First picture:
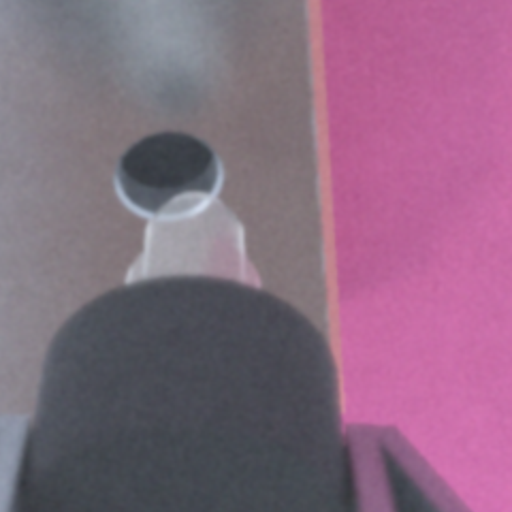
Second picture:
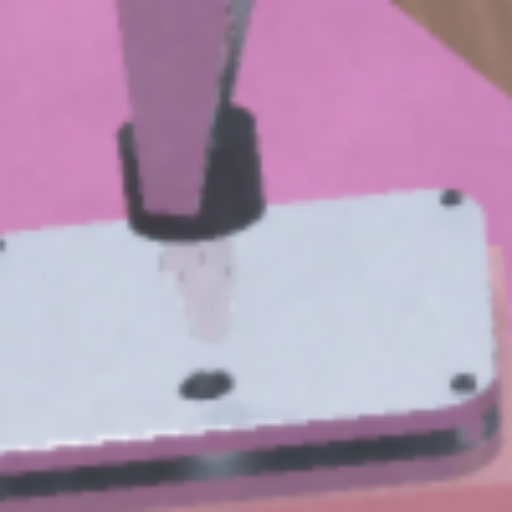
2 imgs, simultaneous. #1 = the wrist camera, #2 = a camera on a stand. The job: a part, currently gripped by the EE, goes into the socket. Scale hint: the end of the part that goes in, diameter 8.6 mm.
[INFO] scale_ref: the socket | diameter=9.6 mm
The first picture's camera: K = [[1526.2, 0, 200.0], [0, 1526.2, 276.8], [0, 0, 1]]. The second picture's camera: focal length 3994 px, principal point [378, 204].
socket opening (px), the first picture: [168, 176]
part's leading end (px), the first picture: [195, 218]
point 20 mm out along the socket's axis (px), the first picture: [183, 310]
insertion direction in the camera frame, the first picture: [-0.08, -0.62, 0.78]
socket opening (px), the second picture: [206, 384]
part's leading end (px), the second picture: [212, 336]
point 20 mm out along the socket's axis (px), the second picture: [191, 283]
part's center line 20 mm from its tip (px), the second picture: [198, 228]
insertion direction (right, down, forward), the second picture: [0.11, 0.87, 0.48]
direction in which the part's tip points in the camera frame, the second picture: [0.10, 0.91, 0.39]
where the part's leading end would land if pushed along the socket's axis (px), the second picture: [220, 389]
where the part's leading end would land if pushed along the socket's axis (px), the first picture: [186, 152]
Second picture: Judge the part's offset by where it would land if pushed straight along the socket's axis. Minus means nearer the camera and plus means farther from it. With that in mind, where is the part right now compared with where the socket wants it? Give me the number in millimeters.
-2.2 mm
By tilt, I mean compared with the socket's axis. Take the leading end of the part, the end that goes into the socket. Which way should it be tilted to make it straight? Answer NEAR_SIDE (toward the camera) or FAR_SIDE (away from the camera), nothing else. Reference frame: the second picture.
FAR_SIDE
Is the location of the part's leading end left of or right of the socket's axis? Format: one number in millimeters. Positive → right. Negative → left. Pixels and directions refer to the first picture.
+2.0
